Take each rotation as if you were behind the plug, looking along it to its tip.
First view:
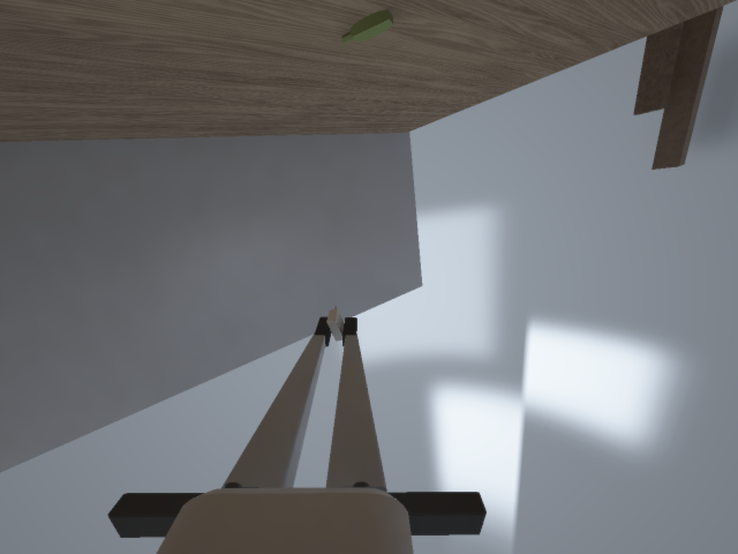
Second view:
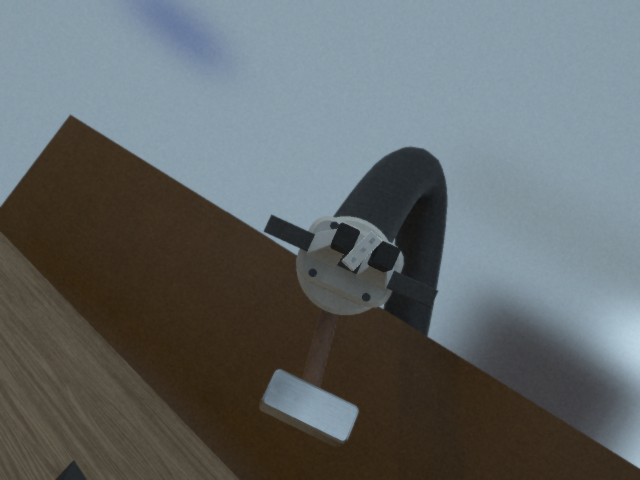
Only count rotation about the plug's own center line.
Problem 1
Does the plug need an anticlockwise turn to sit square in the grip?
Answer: no

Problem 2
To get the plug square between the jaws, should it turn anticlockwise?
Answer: no
